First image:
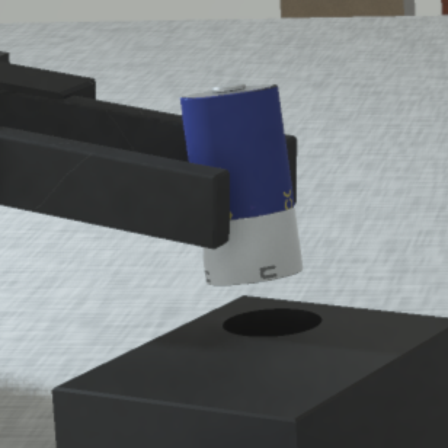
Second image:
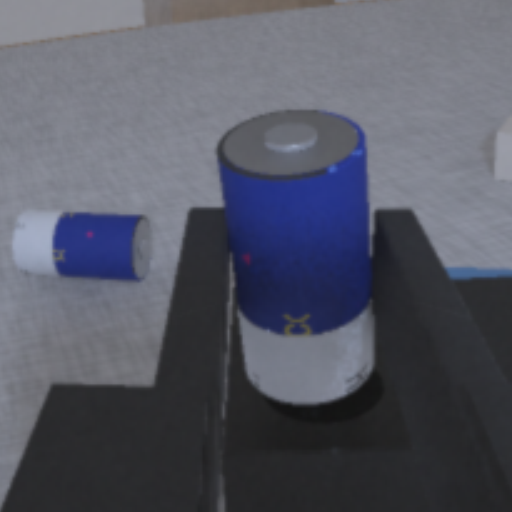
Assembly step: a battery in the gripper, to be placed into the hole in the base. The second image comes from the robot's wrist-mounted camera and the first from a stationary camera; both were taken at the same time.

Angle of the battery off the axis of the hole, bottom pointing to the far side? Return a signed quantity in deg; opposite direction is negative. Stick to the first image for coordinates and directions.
-7
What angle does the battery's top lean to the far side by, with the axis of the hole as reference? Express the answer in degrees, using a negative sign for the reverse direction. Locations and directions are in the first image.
7
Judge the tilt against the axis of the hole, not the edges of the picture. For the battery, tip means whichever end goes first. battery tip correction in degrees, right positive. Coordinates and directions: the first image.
-5
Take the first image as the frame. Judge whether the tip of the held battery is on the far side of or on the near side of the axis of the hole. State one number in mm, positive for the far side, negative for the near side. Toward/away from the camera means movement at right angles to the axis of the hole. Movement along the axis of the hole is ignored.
6
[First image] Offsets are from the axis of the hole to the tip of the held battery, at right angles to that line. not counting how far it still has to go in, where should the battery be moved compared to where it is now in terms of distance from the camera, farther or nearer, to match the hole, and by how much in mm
nearer, 6 mm
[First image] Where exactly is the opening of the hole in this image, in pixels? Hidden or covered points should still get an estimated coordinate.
(272, 322)
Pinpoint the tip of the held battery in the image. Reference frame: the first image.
(255, 276)
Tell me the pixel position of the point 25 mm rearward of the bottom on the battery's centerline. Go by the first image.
(241, 184)
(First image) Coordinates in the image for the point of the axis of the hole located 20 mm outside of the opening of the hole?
(268, 249)
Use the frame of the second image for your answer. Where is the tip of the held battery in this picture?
(309, 360)
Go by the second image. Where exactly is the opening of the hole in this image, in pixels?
(322, 386)
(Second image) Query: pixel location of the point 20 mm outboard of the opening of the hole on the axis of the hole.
(323, 306)
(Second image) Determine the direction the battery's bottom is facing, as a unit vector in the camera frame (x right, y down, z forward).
[0.13, 0.86, 0.50]
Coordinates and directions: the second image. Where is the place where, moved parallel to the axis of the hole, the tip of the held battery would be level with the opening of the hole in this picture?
(309, 404)
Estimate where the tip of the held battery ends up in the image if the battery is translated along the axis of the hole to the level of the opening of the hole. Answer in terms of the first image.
(257, 317)
